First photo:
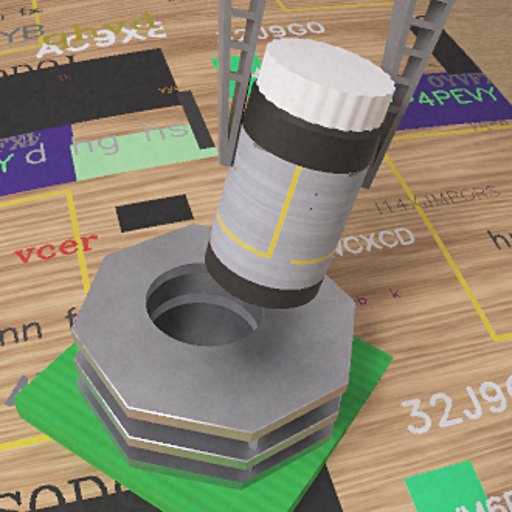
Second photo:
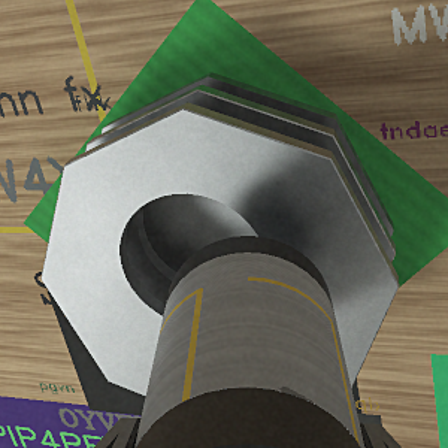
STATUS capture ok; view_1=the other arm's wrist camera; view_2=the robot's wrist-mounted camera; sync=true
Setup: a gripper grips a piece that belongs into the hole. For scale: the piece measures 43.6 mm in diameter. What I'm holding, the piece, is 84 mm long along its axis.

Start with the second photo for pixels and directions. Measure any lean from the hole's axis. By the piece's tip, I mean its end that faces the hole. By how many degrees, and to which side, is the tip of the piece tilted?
8° to the left
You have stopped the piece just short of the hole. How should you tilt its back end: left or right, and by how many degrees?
Left, 8°
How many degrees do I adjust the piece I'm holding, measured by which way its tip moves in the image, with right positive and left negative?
8°
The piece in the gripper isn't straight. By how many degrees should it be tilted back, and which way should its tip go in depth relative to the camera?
6°, tip toward the camera
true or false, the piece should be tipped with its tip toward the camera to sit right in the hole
true
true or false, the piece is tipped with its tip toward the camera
false
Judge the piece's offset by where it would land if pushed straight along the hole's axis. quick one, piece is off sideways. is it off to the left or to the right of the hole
to the right
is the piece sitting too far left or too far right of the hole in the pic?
too far right
